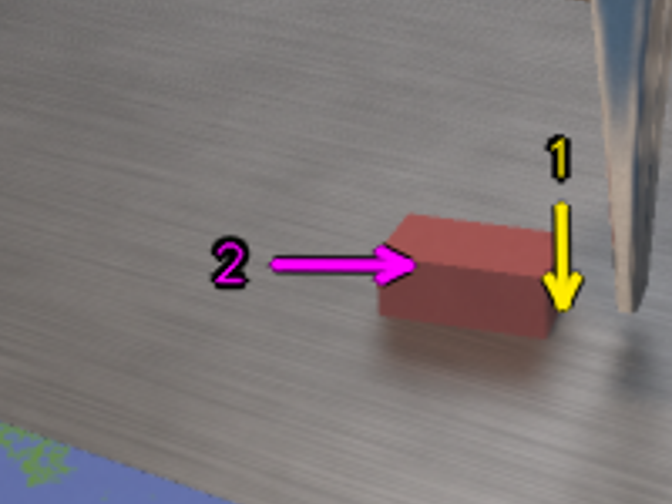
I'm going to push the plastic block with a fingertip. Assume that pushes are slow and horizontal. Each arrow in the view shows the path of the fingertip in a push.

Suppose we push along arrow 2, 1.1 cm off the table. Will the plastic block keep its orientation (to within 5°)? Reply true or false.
true
